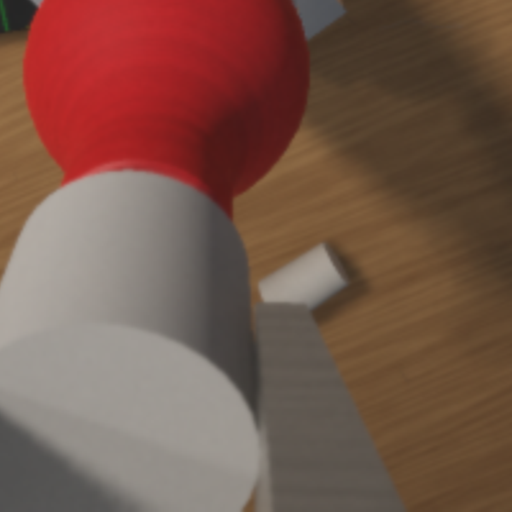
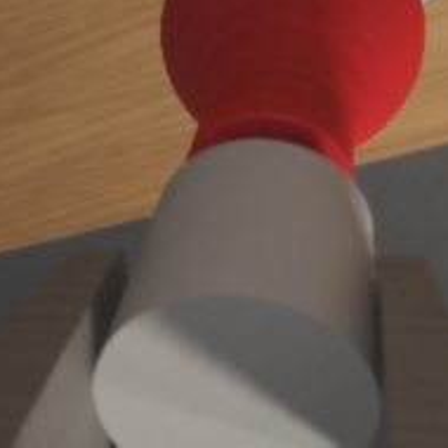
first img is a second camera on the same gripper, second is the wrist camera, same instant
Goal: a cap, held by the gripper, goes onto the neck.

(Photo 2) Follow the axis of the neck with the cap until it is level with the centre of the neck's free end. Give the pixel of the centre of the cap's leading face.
[269, 195]
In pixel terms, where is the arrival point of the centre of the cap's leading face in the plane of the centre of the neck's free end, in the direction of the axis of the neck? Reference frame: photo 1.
[137, 236]
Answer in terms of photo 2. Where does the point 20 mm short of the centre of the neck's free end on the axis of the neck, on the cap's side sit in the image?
[241, 343]
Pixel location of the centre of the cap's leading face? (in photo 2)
[264, 228]
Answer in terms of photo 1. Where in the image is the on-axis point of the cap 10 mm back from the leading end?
[118, 352]
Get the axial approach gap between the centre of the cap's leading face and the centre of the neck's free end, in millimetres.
5
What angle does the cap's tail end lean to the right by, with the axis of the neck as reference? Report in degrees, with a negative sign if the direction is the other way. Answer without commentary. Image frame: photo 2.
0
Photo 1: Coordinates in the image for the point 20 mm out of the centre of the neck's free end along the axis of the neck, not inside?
[113, 411]
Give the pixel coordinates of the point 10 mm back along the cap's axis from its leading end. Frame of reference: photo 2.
[251, 306]
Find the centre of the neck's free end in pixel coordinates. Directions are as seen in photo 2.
[267, 189]
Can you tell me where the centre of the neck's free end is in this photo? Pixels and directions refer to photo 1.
[140, 243]
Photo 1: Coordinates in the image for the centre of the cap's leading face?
[132, 271]
